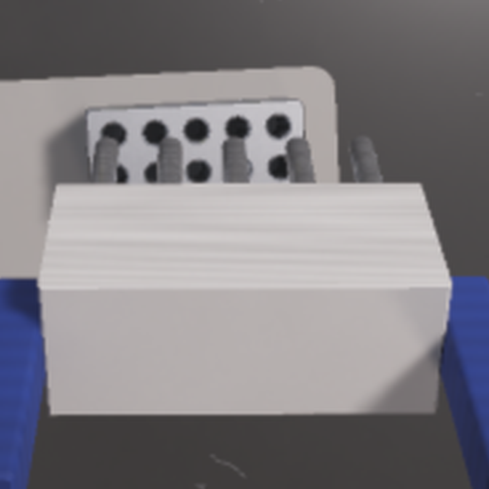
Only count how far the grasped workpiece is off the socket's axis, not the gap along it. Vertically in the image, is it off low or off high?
High

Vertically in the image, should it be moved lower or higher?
Lower

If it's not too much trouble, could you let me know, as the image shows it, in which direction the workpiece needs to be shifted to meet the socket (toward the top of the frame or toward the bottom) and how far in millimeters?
Toward the bottom of the frame, 2.6 mm

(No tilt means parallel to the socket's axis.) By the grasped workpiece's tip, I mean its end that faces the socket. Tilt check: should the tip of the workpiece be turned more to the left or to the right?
left

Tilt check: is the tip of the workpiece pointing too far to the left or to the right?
right

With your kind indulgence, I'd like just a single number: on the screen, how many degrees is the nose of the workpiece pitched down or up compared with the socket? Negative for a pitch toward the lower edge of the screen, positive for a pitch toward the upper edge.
+26°

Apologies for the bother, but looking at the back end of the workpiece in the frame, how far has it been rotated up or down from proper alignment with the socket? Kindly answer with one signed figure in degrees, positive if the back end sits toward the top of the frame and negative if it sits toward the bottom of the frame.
-26°

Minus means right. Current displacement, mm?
3.2 mm

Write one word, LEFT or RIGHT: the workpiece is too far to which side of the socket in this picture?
LEFT
